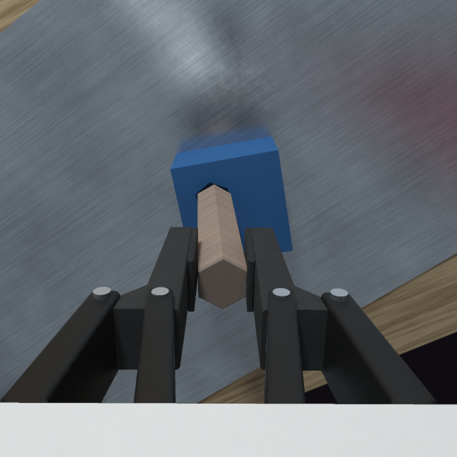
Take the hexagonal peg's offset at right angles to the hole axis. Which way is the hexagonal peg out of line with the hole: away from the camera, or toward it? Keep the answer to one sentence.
It is out of line toward the camera.
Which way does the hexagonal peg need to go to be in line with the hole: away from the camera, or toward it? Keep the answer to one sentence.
It needs to go away from the camera.
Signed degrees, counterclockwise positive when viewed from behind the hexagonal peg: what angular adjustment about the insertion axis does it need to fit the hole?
+10.8
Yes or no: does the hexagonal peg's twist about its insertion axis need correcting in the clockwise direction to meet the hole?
No
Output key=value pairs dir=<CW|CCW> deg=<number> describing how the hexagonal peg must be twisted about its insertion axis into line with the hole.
dir=CCW deg=10.8
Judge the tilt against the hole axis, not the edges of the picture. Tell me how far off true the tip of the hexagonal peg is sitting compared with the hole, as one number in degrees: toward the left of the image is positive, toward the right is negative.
2.7°
